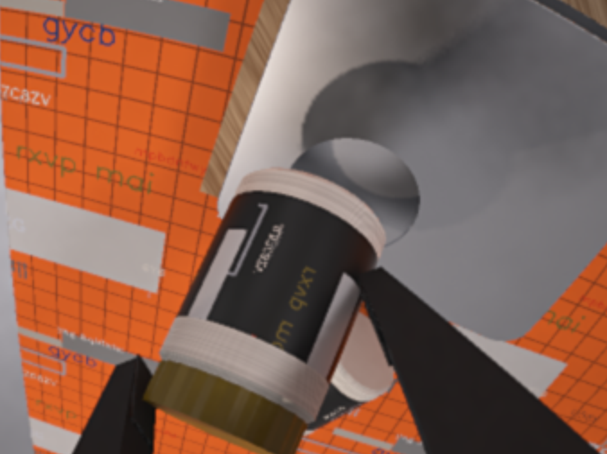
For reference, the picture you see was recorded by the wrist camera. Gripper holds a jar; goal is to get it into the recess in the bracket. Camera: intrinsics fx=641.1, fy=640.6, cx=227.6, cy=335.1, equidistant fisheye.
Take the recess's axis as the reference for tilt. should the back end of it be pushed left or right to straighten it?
right
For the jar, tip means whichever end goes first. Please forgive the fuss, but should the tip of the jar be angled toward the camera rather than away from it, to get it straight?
No
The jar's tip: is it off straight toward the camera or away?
Toward, by 29°.
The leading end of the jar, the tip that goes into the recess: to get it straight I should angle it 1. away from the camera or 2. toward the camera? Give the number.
1
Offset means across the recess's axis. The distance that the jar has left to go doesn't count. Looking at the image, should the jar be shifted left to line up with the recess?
No
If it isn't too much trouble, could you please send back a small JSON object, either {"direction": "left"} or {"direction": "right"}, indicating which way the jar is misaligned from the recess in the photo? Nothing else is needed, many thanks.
{"direction": "left"}
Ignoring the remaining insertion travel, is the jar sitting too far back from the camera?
No.
